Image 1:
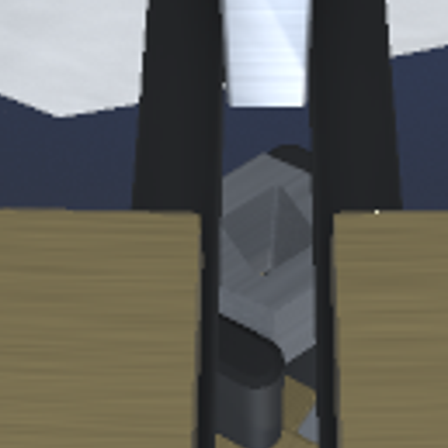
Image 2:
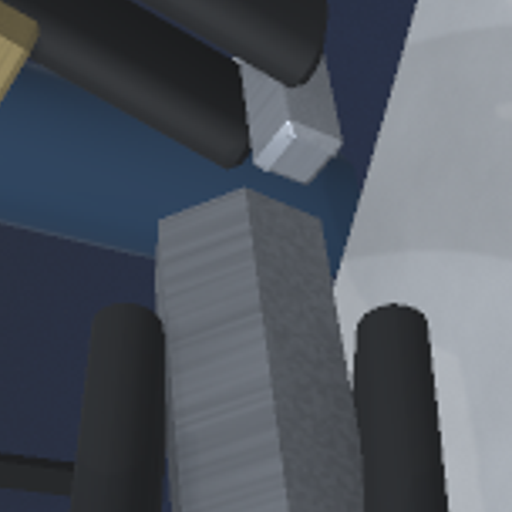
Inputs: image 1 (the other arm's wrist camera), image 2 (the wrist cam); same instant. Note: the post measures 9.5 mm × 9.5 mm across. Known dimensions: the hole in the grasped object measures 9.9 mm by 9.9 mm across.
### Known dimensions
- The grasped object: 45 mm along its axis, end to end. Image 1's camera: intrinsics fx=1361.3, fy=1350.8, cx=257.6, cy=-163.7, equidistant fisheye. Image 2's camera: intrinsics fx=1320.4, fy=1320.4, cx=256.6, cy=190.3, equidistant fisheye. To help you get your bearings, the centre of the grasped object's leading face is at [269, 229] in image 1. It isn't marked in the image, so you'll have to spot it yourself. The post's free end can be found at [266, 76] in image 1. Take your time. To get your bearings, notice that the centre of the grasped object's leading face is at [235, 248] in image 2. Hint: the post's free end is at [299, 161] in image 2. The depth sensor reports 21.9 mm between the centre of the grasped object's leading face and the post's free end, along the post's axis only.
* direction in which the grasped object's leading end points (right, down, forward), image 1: [0.01, -0.56, -0.83]
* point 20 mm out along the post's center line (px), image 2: [318, 268]
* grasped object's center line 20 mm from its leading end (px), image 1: [266, 269]
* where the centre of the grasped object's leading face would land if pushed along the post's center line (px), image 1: [269, 173]
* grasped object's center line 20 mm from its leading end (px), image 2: [252, 380]
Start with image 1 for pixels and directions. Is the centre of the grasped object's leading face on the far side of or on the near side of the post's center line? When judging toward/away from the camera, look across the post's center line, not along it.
near side
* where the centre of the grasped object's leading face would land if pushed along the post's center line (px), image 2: [222, 129]
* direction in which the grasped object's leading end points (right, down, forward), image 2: [-0.10, -0.72, 0.68]
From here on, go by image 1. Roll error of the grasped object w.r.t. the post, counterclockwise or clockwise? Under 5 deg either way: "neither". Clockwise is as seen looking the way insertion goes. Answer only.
clockwise
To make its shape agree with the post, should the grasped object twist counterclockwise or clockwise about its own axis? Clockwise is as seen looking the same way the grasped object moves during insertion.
counterclockwise
